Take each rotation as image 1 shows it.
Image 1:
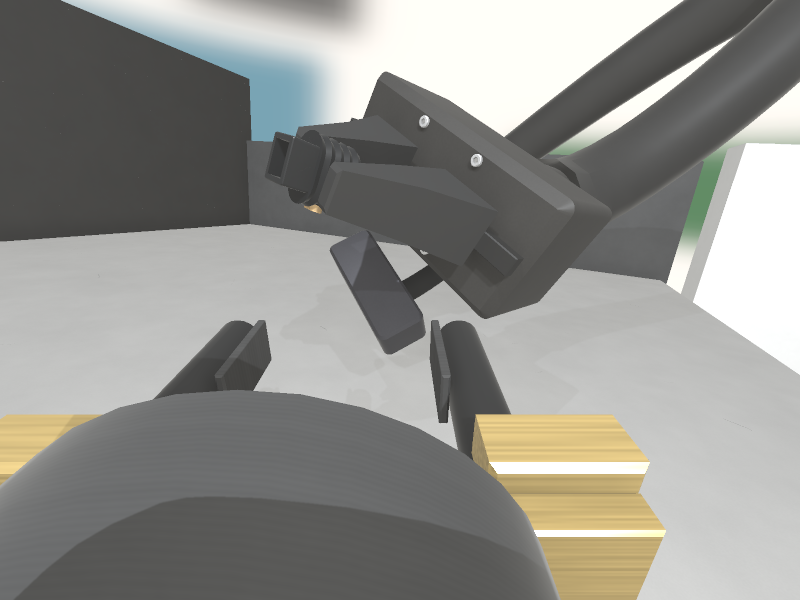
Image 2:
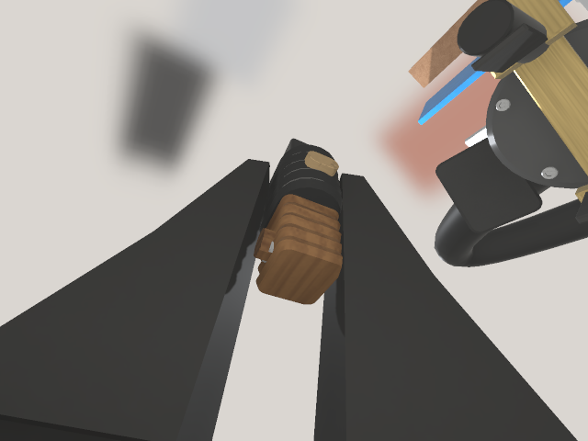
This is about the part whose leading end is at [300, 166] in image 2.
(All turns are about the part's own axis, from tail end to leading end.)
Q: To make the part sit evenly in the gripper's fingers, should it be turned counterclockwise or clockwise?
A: clockwise
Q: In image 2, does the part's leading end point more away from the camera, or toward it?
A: away
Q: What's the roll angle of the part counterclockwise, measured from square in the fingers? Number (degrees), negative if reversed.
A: 18
